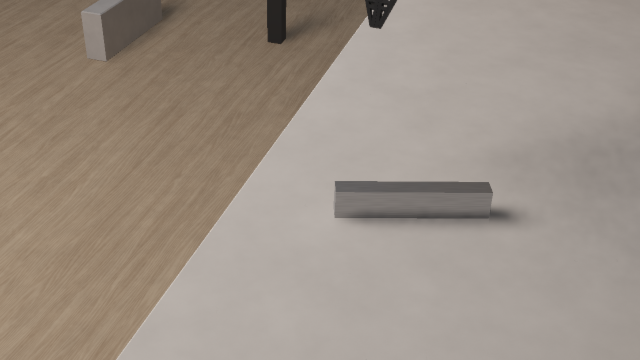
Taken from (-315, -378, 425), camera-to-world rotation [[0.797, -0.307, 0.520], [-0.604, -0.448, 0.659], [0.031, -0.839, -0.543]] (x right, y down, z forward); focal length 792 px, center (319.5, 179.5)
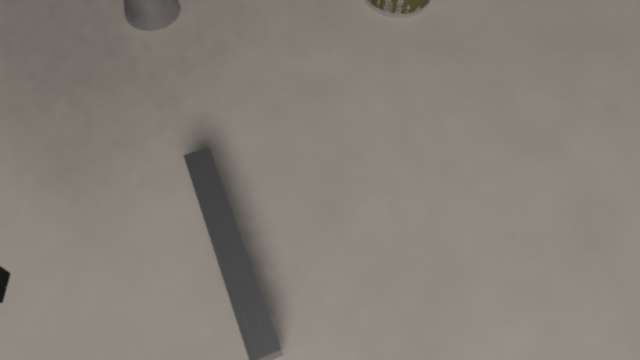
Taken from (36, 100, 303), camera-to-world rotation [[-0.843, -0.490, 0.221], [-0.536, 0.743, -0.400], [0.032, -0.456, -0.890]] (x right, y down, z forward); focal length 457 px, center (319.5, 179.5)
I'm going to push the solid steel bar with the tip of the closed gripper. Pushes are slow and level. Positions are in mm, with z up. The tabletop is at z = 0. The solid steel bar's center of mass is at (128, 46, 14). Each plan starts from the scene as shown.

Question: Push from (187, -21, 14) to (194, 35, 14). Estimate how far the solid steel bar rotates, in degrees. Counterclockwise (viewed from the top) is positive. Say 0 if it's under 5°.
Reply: 20

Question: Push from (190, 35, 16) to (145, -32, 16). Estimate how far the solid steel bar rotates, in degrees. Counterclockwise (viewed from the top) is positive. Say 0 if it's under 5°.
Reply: -39
